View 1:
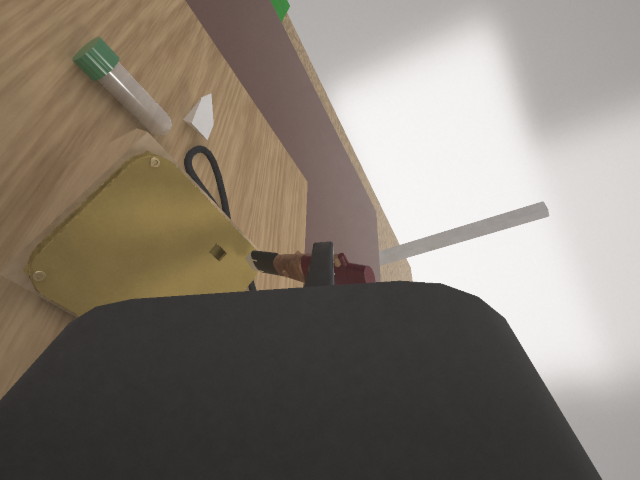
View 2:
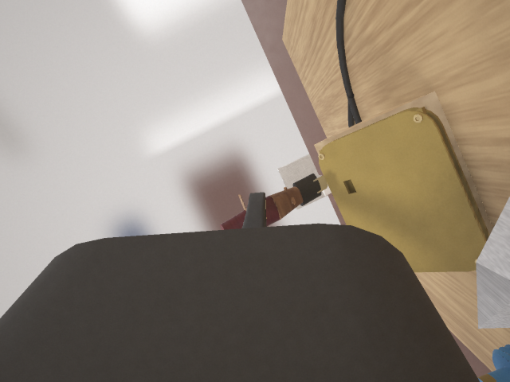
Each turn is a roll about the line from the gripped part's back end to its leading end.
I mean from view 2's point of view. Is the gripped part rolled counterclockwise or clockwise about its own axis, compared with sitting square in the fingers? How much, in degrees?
counterclockwise, 17°
